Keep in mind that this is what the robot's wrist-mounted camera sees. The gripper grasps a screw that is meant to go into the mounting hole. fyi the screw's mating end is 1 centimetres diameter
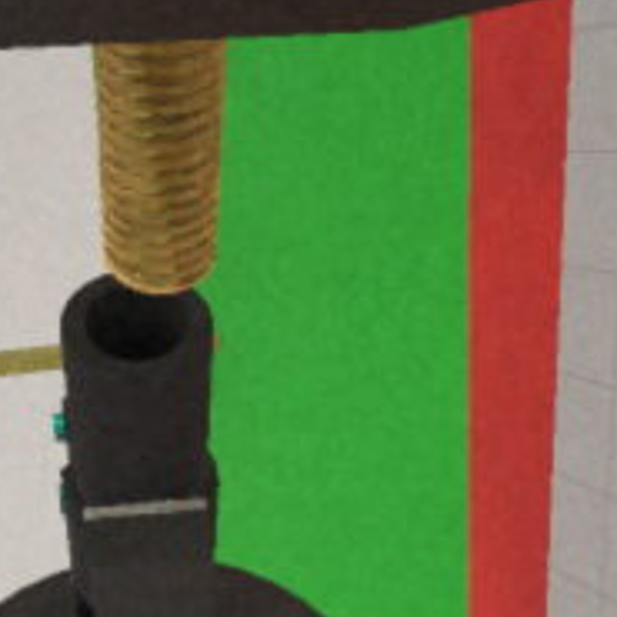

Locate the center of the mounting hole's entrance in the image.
(136, 321)
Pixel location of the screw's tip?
(159, 257)
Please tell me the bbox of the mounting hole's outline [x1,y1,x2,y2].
[84, 283, 189, 361]
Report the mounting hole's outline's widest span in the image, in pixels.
105 px
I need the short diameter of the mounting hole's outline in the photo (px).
77 px
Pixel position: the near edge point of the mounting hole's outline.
(137, 361)
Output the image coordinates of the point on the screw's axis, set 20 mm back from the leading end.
(160, 42)
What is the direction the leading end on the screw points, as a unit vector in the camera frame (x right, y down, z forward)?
[-0.04, 0.55, 0.83]
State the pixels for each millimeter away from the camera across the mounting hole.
6.9
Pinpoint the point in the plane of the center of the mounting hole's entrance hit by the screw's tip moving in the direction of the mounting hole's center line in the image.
(161, 414)
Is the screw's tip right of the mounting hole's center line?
Yes
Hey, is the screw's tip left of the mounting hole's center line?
No
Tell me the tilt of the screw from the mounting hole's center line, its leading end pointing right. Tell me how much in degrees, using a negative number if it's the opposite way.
-1
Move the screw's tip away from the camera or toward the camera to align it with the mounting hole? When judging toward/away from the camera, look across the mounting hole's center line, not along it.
Away
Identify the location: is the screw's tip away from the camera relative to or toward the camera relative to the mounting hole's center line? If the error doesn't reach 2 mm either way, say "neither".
Toward
